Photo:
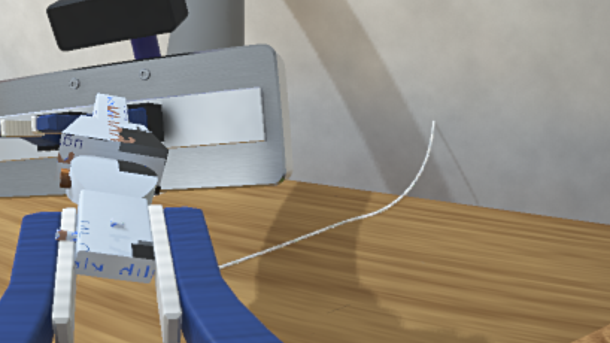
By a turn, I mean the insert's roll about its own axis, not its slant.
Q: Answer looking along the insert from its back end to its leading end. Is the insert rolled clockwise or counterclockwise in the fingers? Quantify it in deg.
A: clockwise, 12 deg
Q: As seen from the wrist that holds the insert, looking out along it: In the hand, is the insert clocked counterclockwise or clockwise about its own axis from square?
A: clockwise
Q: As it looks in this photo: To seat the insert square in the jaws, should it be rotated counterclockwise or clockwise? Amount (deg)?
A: counterclockwise, 12 deg
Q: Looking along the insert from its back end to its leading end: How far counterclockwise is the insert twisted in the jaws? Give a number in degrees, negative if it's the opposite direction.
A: -12
